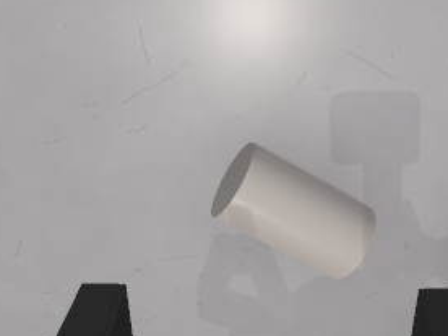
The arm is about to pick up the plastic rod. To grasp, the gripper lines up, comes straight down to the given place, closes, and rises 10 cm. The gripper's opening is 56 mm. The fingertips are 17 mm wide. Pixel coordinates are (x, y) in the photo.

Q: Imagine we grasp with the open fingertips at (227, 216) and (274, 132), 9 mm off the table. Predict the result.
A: It's held firmly, and lifts cleanly.
